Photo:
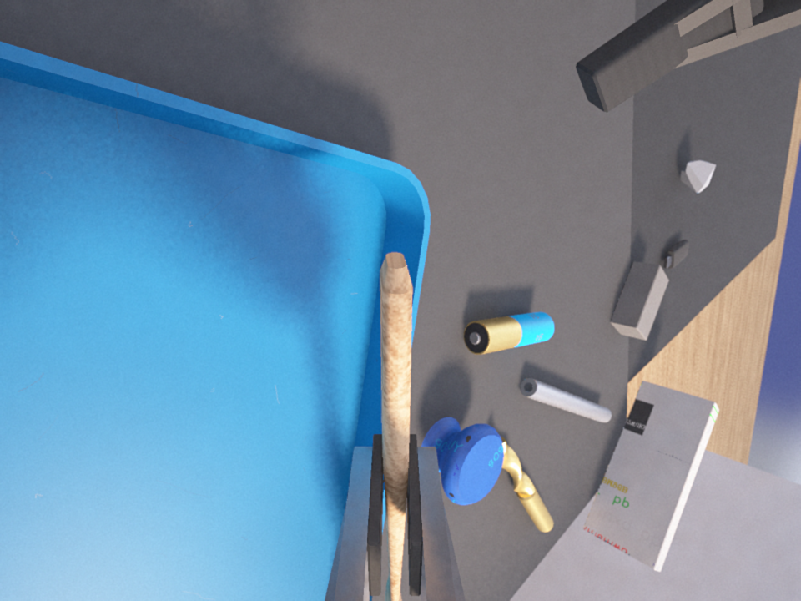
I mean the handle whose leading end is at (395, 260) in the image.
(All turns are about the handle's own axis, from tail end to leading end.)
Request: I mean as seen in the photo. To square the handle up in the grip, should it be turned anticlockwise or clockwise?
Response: Clockwise
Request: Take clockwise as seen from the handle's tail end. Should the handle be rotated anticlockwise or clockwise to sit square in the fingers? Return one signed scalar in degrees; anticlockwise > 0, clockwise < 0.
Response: 5
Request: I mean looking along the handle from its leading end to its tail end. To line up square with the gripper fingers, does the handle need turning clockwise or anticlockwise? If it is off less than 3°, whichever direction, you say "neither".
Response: Clockwise
